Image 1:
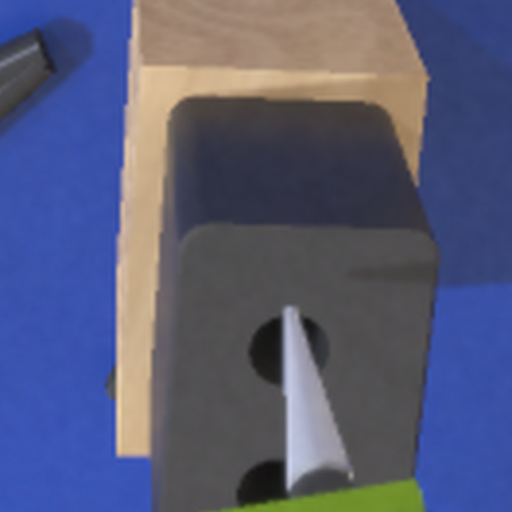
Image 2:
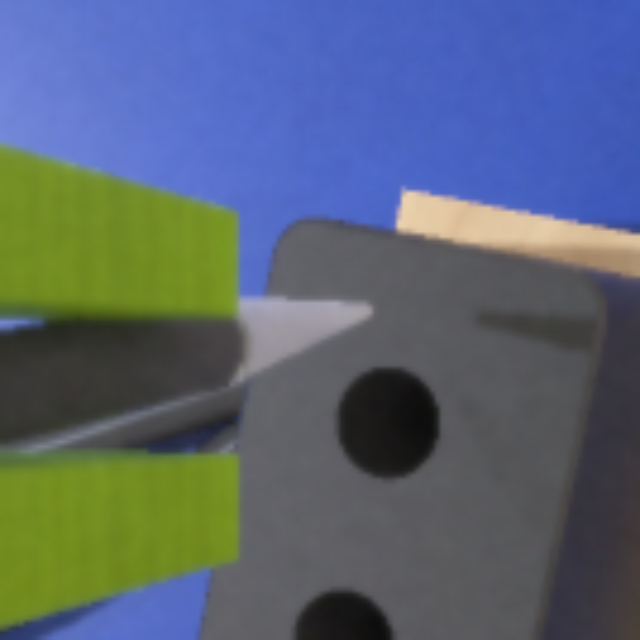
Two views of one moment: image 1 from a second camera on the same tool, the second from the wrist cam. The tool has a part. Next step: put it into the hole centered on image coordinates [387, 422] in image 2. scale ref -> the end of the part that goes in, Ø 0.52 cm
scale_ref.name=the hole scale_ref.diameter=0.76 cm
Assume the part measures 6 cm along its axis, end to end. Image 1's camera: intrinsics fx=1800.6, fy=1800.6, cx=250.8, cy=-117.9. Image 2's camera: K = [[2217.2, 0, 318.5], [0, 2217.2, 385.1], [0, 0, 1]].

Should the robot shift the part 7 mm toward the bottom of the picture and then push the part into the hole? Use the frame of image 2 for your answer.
Not yet. Swing the part's rear end 6 degrees toward the top of the picture, pivoting on its tip. Then make that move, and guide it straight in.
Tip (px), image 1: (290, 310)
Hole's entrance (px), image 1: (289, 350)
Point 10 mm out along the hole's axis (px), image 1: (300, 412)
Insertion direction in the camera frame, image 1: [-0.07, -0.29, 0.95]
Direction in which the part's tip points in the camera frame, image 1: [-0.09, -0.39, 0.92]
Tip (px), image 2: (364, 311)
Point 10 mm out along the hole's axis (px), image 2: (327, 425)
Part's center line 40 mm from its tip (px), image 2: (45, 377)
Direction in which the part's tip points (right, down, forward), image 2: [0.40, -0.11, 0.91]
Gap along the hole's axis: 5 mm
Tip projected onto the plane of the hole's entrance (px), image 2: (395, 313)
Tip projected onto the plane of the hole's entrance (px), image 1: (284, 280)
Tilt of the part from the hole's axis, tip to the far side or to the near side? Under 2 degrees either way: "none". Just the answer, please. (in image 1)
Near side
